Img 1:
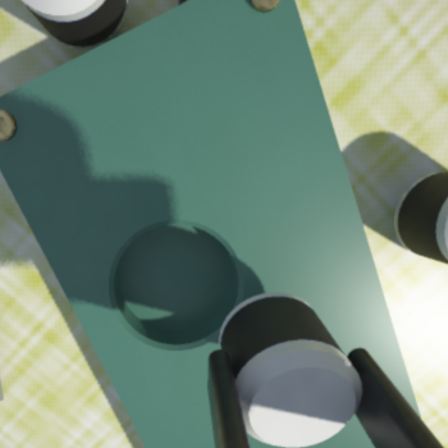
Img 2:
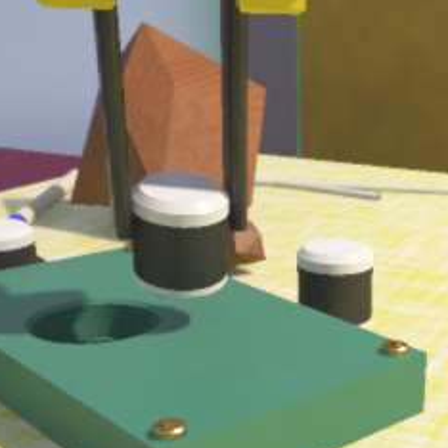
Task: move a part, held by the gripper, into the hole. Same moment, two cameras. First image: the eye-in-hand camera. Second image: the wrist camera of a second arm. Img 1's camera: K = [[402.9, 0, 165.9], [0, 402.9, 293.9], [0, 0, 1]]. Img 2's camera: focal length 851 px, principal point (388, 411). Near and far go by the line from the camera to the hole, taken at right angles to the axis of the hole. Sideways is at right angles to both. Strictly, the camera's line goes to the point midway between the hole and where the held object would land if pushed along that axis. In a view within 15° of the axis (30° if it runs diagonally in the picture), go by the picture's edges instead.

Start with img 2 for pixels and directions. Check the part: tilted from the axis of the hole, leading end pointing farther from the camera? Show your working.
Leading end at (180, 282)
20 mm back along its center line: (180, 207)
If it were straight, that would be at (174, 202)
The difference has a component of 3.7 px closer to the camera
At about 0.97 px/mm, that's 3.7 / 0.97 = 3.8 mm
Its back end leans asin(3.8 / 20) = 11° that way, so its leading end points farther from the camera
Answer: yes
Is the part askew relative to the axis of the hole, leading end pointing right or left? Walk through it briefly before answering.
Leading end at (180, 282)
20 mm back along its center line: (180, 207)
If it were straight, that would be at (174, 202)
The difference has a component of 4.6 px right
At about 4.26 px/mm, that's 4.6 / 4.26 = 1.1 mm
Its back end leans asin(1.1 / 20) = 3° that way, so its leading end points left
Answer: left
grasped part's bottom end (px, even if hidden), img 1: (267, 331)
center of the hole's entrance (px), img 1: (176, 288)
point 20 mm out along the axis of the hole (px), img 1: (177, 313)
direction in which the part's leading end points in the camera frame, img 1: [-0.02, -0.46, 0.89]
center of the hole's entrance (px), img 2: (95, 319)
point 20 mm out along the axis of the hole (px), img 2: (86, 242)
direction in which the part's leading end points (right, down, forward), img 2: [-0.14, 0.80, 0.58]
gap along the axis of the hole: 10.3 mm
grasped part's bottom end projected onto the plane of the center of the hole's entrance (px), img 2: (183, 320)
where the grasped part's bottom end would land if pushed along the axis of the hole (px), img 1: (257, 317)
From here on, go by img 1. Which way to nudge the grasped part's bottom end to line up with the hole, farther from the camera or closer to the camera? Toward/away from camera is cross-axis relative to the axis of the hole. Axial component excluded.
closer
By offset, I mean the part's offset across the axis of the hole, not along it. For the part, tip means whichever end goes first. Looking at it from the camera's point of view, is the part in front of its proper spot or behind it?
behind
